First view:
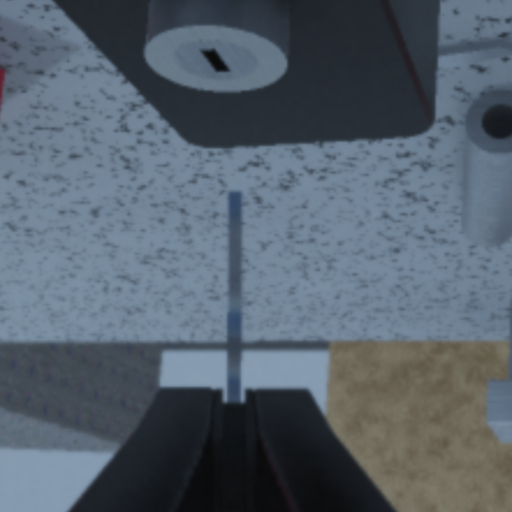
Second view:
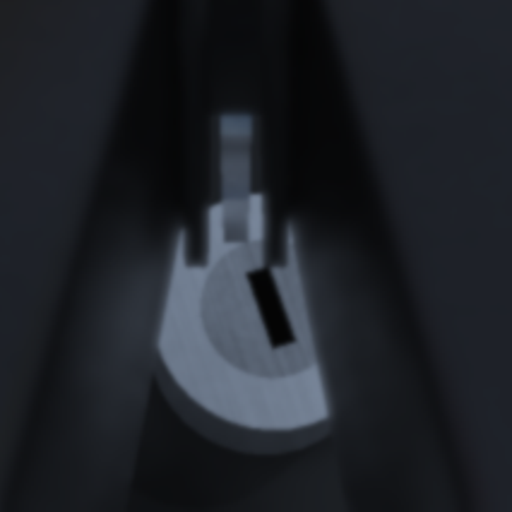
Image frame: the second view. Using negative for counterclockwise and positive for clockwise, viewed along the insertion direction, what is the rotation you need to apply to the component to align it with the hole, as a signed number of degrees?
-19°
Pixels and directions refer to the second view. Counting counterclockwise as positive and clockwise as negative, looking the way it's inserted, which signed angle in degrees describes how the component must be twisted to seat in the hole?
19°
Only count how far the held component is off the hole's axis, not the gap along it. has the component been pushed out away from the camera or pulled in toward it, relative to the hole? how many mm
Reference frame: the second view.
pulled in toward the camera, 1.8 mm
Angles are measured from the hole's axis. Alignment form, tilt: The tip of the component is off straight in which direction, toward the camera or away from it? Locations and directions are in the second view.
The tip is off straight by 3° toward the camera.
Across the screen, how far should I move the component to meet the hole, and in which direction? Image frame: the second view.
4.6 mm to the right
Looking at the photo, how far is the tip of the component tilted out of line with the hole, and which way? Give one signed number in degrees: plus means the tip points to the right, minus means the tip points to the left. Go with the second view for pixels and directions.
5°
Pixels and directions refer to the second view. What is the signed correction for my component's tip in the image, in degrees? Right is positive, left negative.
-5°
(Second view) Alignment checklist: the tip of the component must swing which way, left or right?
left
